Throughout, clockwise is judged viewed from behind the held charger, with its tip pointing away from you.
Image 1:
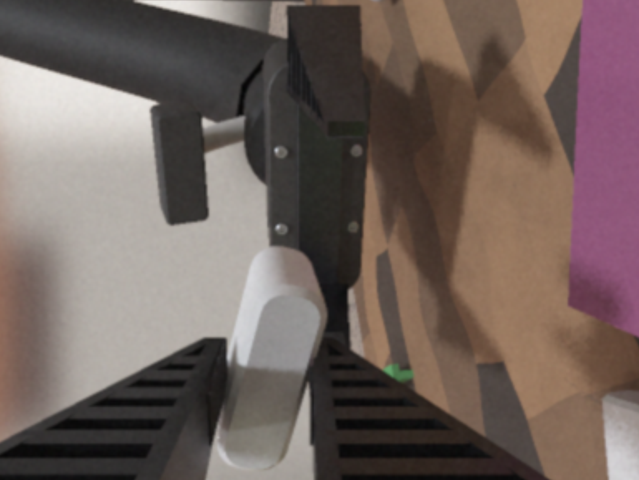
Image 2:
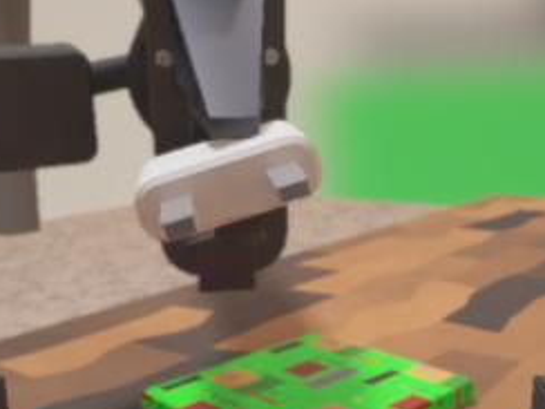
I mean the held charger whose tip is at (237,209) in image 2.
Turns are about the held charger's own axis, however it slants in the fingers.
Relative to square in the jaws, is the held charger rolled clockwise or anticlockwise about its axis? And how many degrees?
clockwise, 15°

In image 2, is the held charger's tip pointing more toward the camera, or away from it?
toward

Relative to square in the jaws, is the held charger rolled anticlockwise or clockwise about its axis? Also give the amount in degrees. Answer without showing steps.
clockwise, 15°
